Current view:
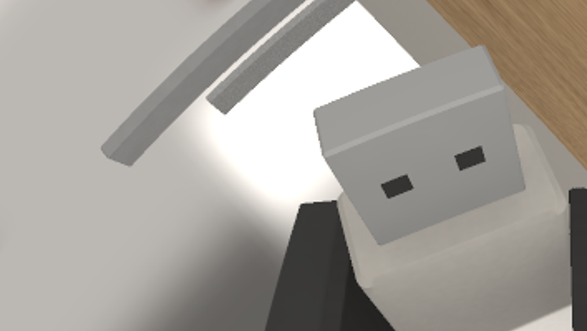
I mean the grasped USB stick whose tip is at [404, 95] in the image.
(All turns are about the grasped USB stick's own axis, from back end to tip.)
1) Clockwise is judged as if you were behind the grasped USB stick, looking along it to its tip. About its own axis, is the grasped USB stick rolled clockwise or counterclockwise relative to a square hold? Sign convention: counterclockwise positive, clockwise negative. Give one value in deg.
-20
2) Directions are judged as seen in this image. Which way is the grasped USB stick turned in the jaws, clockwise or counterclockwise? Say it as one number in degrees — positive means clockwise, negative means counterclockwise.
-20
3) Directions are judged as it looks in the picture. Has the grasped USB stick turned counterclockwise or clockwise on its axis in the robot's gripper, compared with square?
Counterclockwise
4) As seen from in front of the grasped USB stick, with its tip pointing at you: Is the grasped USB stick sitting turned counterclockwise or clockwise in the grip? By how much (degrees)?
20° counterclockwise
